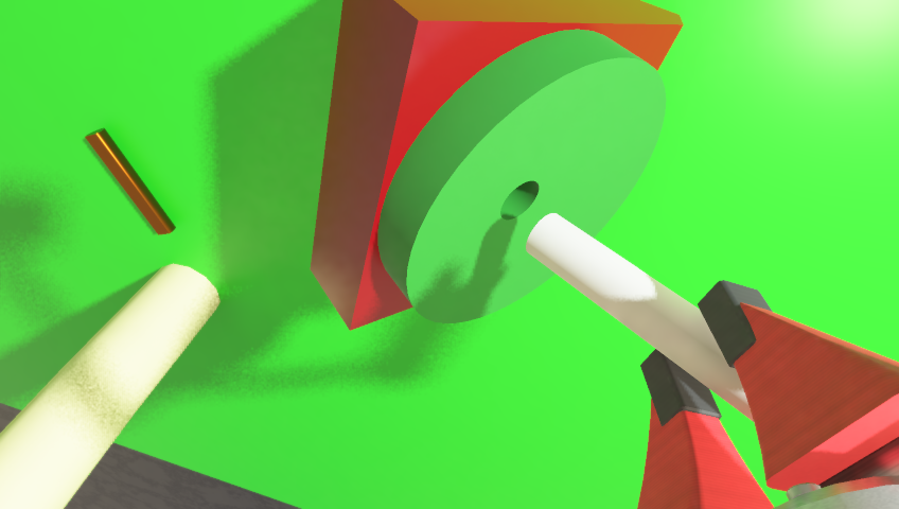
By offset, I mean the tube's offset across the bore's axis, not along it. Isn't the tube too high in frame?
No

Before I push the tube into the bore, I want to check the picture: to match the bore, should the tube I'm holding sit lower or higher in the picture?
higher

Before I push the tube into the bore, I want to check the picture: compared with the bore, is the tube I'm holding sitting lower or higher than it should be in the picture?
lower

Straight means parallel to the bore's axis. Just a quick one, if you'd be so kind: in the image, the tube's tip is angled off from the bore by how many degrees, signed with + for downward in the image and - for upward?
+8.3°

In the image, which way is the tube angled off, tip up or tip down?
Tip down

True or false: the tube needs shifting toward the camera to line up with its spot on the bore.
False

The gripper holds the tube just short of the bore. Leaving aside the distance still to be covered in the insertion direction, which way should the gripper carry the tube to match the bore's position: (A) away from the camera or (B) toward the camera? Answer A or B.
A
